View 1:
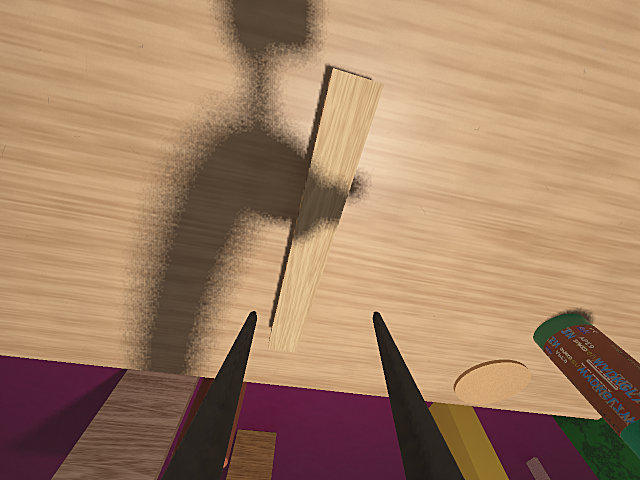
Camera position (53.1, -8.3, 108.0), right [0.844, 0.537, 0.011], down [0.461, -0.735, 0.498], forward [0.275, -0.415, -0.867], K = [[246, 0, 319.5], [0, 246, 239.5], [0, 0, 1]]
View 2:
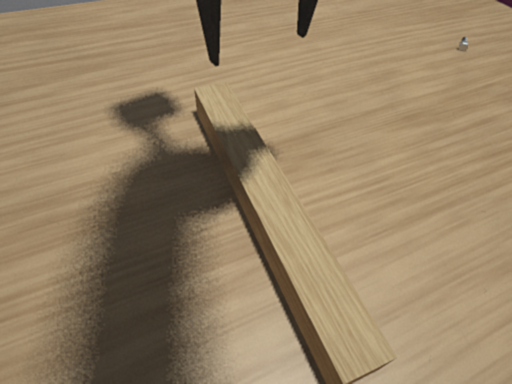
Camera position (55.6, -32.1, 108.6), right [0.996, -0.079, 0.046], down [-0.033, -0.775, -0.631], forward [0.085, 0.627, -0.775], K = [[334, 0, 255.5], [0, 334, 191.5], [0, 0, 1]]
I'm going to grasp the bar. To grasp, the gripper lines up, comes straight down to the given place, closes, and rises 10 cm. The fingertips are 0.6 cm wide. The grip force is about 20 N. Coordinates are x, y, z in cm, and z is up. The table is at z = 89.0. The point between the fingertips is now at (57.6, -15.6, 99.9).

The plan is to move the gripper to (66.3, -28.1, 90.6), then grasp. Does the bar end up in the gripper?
No
